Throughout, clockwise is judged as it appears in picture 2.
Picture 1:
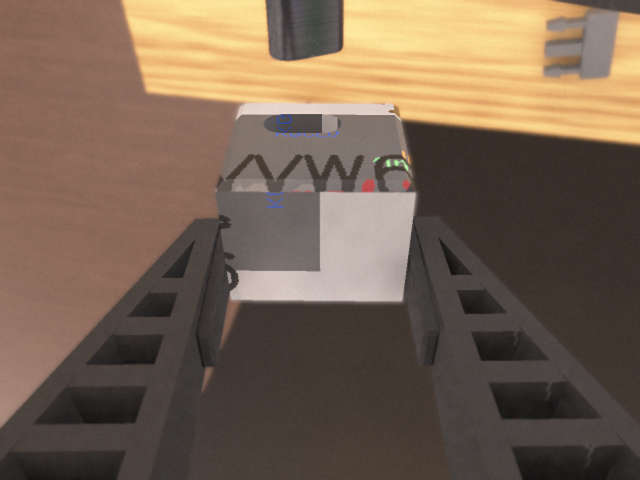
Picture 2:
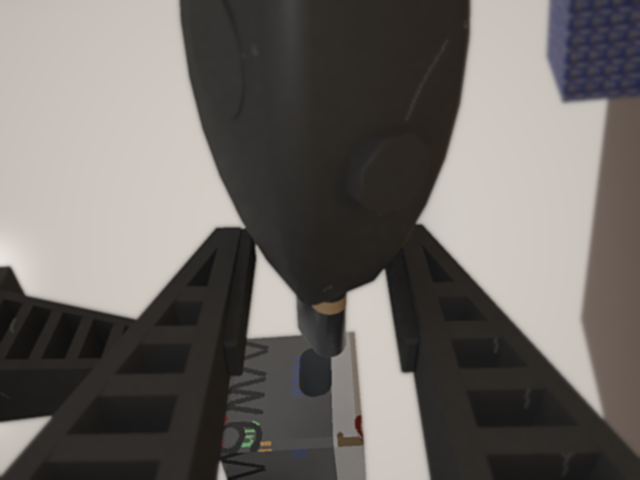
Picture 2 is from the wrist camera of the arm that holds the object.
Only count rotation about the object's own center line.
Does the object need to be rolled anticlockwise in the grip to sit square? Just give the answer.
no
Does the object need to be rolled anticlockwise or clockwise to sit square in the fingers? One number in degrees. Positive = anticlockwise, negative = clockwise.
-30.3
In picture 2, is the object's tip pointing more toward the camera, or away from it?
away
